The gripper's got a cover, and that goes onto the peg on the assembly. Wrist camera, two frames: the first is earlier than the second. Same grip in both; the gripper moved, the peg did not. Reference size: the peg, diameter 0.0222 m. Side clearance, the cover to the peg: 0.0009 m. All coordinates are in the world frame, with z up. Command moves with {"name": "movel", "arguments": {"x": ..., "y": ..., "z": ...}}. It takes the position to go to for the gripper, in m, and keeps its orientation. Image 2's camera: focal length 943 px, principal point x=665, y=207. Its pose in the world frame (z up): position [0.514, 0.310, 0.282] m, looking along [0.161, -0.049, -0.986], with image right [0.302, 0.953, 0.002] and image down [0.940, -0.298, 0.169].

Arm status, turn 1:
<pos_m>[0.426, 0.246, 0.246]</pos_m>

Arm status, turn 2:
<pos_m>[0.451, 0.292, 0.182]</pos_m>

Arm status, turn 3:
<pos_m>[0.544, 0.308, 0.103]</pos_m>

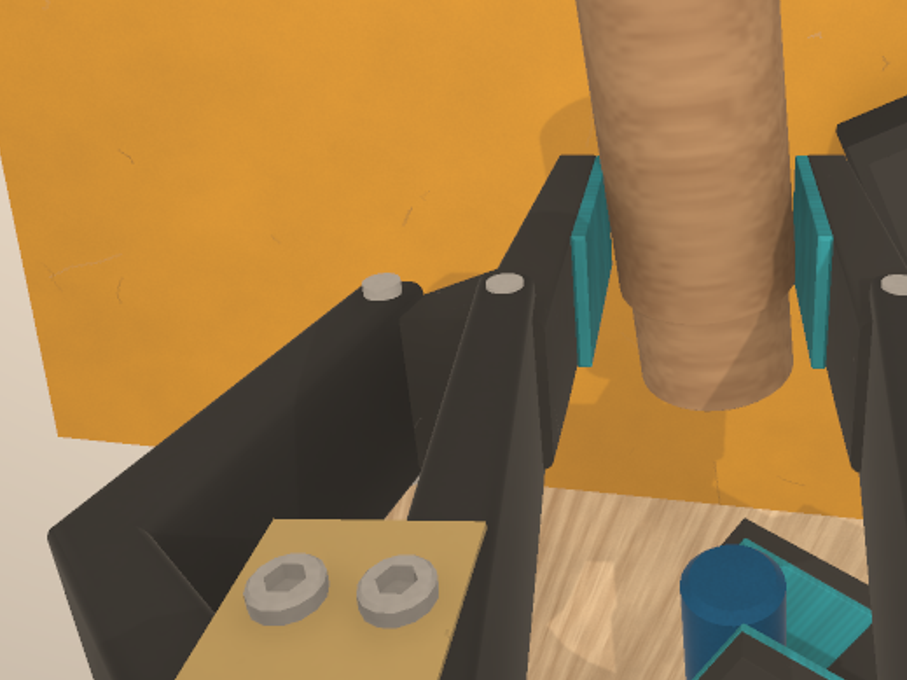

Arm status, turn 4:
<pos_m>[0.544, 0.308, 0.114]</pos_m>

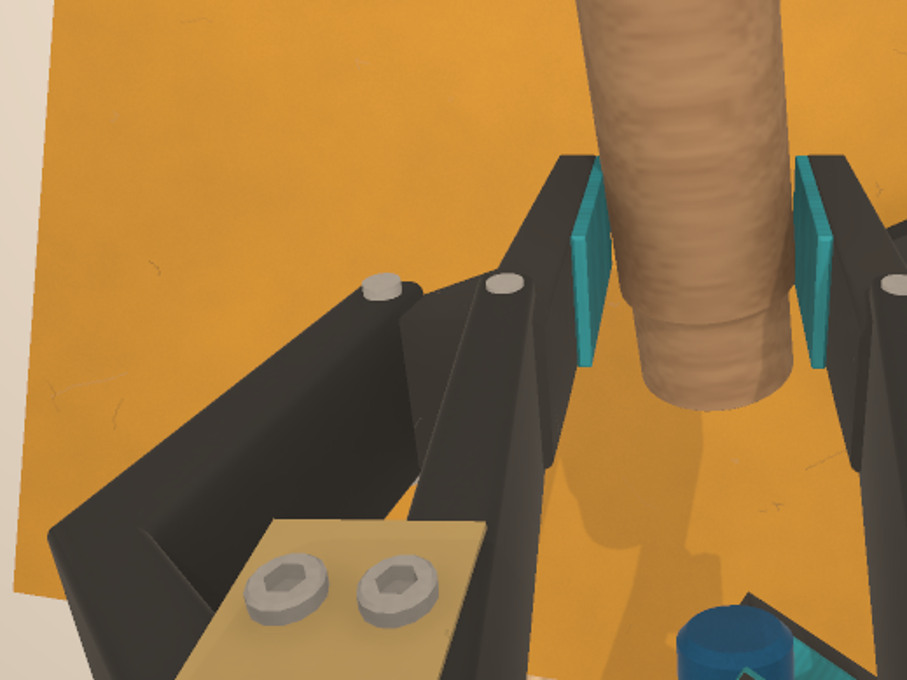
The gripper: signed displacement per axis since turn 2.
[0.093, 0.016, -0.068]
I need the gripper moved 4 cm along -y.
{"name": "movel", "arguments": {"x": 0.544, "y": 0.268, "z": 0.114}}
